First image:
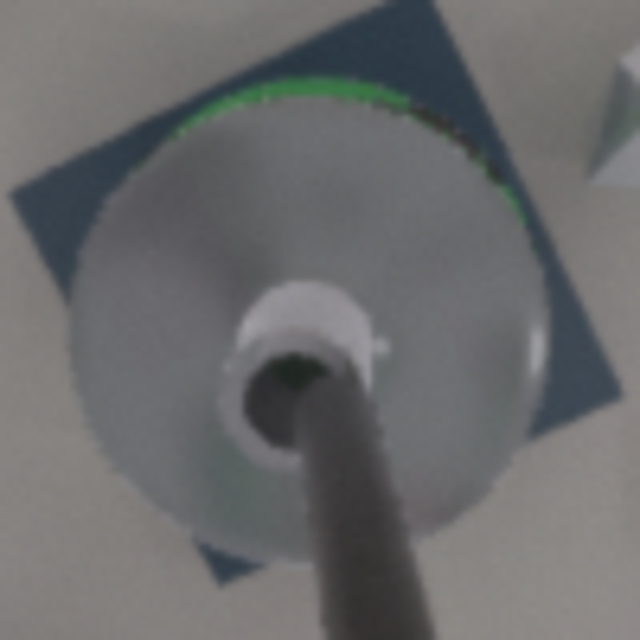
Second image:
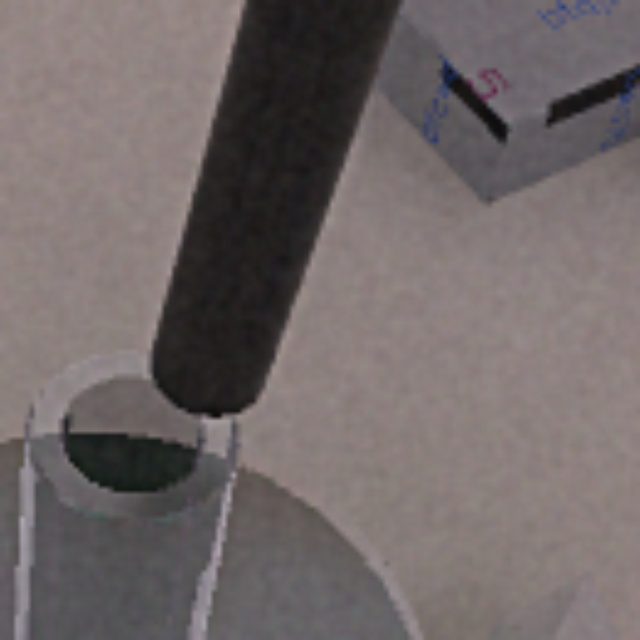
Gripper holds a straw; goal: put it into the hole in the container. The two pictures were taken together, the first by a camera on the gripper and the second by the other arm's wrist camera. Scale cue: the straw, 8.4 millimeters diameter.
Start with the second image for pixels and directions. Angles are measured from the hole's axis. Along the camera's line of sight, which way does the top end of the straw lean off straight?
Toward the camera
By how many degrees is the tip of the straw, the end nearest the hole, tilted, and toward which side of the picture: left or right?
5° to the left
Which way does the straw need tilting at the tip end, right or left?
Right
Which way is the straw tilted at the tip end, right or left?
Left
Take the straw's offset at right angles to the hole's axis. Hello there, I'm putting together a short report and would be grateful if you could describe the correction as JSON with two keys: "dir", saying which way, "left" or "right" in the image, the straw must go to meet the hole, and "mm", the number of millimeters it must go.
{"dir": "left", "mm": 4.6}
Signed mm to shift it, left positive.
4.6 mm
